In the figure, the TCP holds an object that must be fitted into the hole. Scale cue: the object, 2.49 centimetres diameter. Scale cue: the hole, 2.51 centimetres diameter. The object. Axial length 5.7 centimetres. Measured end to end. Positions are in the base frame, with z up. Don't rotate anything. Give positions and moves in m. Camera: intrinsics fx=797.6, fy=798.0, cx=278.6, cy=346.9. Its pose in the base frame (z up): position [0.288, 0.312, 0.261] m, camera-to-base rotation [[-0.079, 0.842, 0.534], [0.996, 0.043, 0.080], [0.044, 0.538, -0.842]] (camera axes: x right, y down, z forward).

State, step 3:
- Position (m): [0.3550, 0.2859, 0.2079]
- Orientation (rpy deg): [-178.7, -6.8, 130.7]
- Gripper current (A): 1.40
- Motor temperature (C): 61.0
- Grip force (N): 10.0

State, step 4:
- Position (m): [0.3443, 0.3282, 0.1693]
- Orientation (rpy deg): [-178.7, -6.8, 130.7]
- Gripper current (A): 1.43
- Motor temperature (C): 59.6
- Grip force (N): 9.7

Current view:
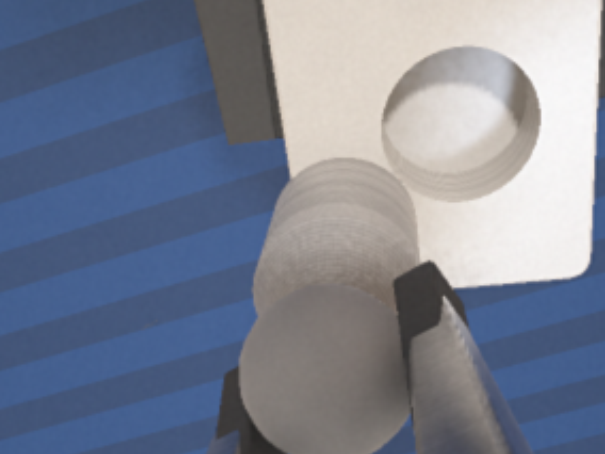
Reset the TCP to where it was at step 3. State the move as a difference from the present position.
[0.0107, -0.0423, 0.0386]
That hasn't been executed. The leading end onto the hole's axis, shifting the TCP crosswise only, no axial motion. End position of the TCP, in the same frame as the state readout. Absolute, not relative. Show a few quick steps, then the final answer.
Now at [0.3443, 0.3282, 0.1693]
Move by [-0.0190, 0.0160, 0.0025]
x: 0.3443 - 0.0190 = 0.3253
y: 0.3282 + 0.0160 = 0.3442
z: 0.1693 + 0.0025 = 0.1718
Answer: [0.3253, 0.3442, 0.1718]
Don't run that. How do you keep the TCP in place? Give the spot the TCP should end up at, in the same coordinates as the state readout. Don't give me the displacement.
[0.3443, 0.3282, 0.1693]
